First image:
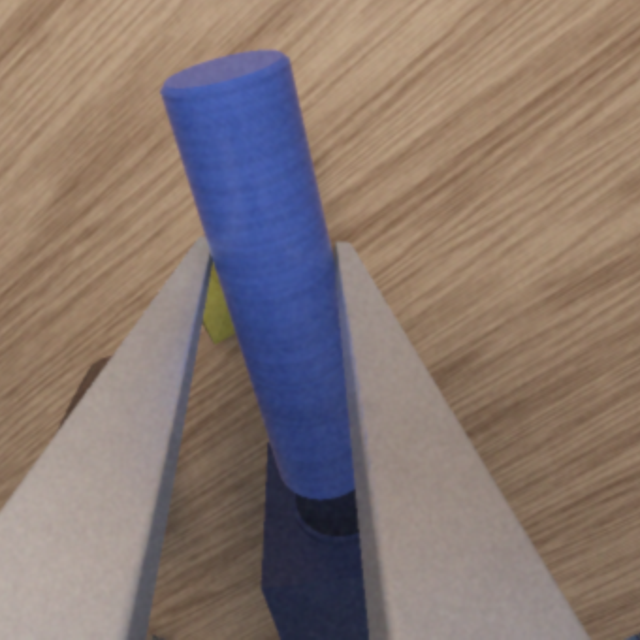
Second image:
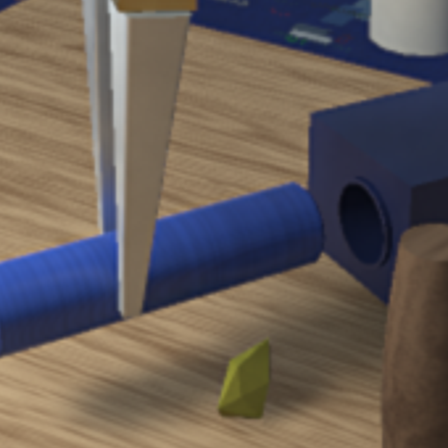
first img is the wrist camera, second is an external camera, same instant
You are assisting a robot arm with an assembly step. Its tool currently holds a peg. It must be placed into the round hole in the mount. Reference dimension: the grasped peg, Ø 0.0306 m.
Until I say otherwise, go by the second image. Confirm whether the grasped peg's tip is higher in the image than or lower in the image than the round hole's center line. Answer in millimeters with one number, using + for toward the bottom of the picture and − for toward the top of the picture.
-6

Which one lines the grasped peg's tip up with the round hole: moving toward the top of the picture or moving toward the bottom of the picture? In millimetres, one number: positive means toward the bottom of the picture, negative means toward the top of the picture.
6

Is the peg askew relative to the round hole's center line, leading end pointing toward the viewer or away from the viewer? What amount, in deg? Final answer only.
1 degree toward

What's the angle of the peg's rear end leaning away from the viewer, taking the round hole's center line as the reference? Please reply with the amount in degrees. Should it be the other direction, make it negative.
1

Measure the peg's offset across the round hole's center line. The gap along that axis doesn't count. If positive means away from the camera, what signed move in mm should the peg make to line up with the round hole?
+4 mm

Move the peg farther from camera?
Yes

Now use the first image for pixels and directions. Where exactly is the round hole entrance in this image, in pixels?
[341, 492]

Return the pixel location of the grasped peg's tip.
[327, 459]

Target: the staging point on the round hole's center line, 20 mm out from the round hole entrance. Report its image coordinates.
[330, 450]

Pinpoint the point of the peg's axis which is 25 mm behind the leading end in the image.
[311, 397]

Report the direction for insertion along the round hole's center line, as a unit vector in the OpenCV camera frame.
[0.22, 0.88, 0.42]

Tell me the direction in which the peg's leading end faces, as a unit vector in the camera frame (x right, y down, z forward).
[0.22, 0.89, 0.40]

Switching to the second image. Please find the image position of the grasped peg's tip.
[305, 222]

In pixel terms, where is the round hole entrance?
[361, 223]

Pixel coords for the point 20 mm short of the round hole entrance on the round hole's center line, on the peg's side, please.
[314, 236]

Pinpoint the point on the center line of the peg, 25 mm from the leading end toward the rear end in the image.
[244, 239]

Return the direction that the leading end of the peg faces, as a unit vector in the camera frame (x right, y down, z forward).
[0.84, -0.25, 0.48]

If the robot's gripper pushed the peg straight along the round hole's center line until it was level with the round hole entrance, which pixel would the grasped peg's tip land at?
[362, 207]

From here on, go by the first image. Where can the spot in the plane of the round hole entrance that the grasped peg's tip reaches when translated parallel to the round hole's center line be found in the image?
[341, 511]
